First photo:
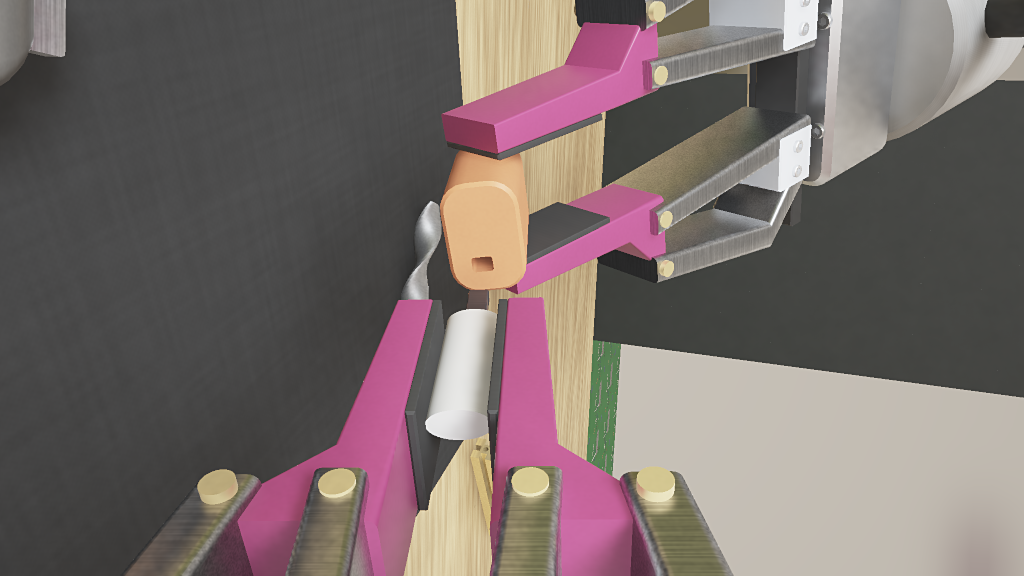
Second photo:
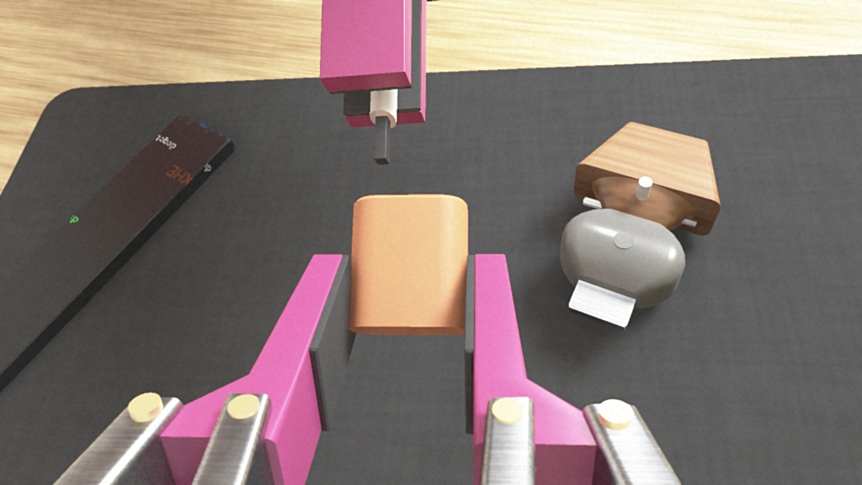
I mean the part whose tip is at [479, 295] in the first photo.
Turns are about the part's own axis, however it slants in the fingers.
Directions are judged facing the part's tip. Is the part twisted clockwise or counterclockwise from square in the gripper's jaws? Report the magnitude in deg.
0°
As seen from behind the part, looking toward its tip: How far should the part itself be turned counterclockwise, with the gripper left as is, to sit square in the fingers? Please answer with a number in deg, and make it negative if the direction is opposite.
0
